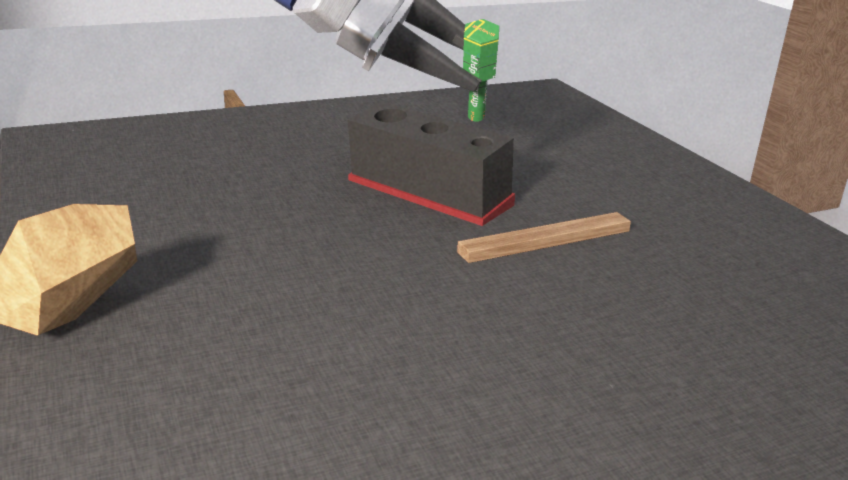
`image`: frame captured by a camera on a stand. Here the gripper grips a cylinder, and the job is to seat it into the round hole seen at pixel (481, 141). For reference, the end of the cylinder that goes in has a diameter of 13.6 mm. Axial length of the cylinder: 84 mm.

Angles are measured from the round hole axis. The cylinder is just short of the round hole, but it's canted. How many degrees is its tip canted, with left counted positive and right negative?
+2°
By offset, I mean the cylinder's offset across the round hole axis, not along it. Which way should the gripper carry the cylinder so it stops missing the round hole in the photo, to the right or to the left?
It should carry it to the right.
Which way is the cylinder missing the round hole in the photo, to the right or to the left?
It's missing it to the left.
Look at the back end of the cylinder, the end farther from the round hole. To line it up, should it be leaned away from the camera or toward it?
Away
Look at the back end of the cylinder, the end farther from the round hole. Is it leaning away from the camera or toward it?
Toward it
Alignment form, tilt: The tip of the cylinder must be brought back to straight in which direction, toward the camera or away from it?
The tip must be brought back 18° toward the camera.
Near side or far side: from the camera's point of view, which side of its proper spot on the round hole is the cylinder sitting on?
Far side
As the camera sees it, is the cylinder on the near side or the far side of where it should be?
the far side
